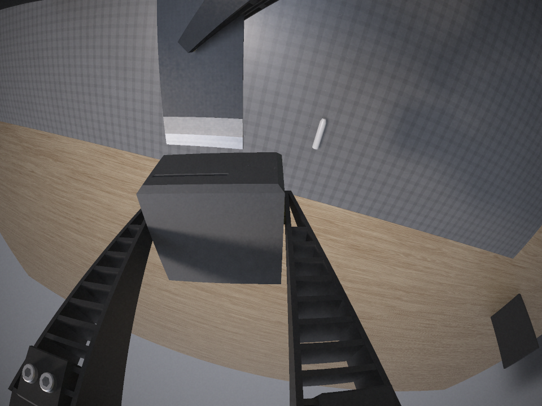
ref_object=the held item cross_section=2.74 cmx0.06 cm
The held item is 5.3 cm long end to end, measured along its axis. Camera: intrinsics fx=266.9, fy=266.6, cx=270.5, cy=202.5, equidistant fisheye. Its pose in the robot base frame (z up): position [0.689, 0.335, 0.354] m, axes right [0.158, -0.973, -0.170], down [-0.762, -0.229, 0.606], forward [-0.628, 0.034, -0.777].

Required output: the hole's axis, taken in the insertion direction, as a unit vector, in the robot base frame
[-0.99, -0.16, 0.03]
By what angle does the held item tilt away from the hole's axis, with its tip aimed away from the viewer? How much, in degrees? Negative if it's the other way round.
-1
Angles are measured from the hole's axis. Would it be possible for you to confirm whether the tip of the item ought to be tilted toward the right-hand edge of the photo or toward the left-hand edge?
It ought to be tilted toward the right-hand edge.
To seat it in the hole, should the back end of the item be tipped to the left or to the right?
left
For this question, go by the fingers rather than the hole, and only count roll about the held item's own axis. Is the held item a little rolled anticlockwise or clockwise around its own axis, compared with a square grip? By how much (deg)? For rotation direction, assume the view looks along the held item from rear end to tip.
0 degrees
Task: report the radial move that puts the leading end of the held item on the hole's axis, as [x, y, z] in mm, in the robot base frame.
[-1.0, 6.4, 1.5]
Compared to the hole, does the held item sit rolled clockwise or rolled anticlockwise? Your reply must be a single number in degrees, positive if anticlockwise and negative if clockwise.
-9
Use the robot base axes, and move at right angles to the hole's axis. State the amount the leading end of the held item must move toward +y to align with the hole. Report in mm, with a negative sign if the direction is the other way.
6.4
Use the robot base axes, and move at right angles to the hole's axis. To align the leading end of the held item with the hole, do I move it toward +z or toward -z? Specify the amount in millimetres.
+z, 1.5 mm
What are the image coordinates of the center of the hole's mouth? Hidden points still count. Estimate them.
[188, 174]
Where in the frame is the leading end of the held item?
[202, 145]
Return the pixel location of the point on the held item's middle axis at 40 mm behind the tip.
[197, 21]
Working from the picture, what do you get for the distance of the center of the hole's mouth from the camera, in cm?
9.6 cm
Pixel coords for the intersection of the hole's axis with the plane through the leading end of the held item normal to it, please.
[183, 147]
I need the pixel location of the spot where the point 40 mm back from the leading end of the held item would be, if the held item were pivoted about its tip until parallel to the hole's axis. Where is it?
[191, 22]
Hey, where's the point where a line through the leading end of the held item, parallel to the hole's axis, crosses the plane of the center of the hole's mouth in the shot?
[206, 174]
